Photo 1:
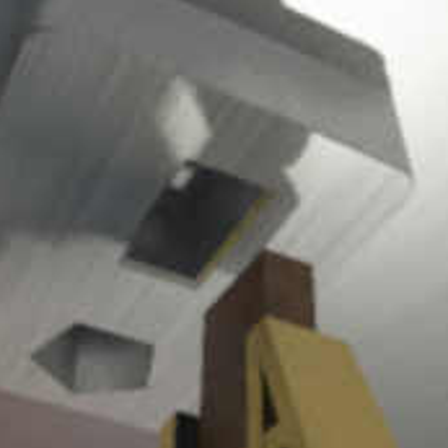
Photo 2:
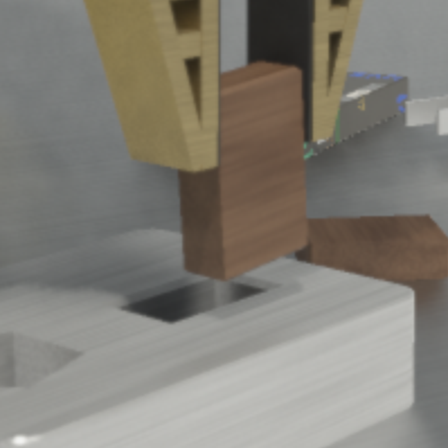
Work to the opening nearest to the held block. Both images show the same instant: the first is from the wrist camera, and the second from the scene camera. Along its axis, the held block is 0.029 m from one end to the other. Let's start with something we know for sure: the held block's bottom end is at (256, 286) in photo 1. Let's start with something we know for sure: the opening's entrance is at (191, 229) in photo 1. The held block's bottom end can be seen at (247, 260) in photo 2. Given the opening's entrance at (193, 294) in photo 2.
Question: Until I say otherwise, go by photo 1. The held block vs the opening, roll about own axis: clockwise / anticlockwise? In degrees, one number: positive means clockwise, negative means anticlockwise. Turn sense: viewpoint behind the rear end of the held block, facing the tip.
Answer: 0.0
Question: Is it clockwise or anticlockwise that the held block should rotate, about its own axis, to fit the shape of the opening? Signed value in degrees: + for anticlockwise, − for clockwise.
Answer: 0.0
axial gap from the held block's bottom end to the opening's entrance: 7 mm
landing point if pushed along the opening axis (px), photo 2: (247, 307)
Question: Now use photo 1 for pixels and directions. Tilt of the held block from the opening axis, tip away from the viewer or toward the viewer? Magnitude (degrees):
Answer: toward, 4.0°
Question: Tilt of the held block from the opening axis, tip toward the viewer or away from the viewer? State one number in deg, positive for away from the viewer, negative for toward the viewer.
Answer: -4.0
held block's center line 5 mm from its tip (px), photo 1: (256, 314)
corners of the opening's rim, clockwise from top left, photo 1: (187, 163), (267, 194), (195, 285), (122, 261)
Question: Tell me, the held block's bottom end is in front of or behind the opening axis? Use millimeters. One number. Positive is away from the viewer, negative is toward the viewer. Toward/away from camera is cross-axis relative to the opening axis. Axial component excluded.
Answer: 5
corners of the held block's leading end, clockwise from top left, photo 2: (190, 272), (267, 240), (302, 248), (225, 281)
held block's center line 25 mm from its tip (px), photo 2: (239, 100)
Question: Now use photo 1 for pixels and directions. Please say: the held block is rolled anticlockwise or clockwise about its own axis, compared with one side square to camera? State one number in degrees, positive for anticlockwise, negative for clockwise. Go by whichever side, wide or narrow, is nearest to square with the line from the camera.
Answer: -30.0
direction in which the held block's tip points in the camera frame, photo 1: [0.03, -0.80, 0.59]
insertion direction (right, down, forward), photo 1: [0.01, -0.76, 0.65]
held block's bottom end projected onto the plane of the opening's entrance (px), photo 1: (254, 250)
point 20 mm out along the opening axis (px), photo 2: (192, 169)
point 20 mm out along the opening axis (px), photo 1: (189, 335)
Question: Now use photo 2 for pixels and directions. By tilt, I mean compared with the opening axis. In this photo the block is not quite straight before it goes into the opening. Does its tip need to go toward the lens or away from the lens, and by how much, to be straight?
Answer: Toward the lens, 3.5°
